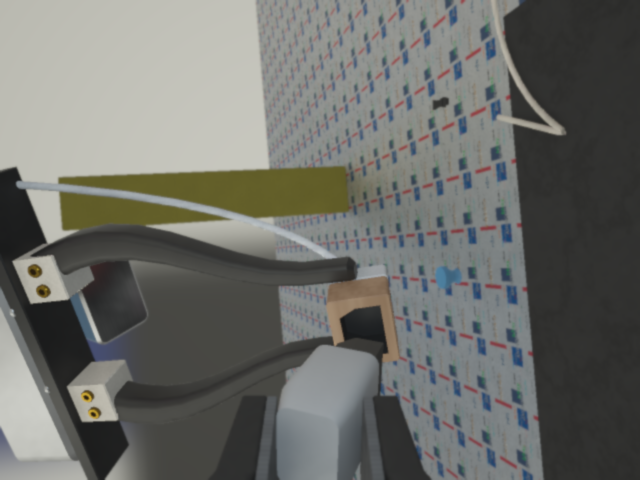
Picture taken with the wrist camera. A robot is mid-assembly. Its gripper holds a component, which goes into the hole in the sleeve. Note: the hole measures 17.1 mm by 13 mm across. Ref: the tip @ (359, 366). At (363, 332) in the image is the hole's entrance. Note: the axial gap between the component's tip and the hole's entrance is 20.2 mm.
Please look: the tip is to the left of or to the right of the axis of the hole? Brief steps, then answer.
Tip at (359, 366), hole at (363, 332)
Gap along the axis ≈ 20.2 mm
Pushed straight in, it lands at (359, 328)
Its miss has a component of 4.2 px to the left
Scale that way ≈ 3.26 px/mm
Offset = 4.2 / 3.26 = 1.3 mm
Answer: Left
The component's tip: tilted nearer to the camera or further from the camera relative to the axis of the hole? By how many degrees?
7° further
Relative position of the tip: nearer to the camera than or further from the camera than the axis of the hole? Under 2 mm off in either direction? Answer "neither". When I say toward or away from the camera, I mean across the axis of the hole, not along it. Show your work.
Tip at (359, 366), hole at (363, 332)
Gap along the axis ≈ 20.2 mm
Pushed straight in, it lands at (359, 328)
Its miss has a component of 4.1 px nearer to the camera
Scale that way ≈ 2.84 px/mm
Offset = 4.1 / 2.84 = 1.4 mm
Answer: neither
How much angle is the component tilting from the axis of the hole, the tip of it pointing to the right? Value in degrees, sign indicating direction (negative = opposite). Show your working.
Tip at (359, 366)
30 mm back along its center line: (320, 429)
If it were straight, that would be at (359, 447)
The difference has a component of 38.6 px to the left
At about 4.61 px/mm, that's 38.6 / 4.61 = 8.4 mm
Its rear end leans asin(8.4 / 30) = 16° that way, so its tip points to the right
Answer: 16
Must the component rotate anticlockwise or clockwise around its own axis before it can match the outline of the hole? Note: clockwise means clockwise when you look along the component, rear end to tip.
Anticlockwise
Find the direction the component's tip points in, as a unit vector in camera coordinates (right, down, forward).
[0.35, -0.23, 0.91]
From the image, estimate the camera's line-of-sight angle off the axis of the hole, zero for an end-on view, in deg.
31
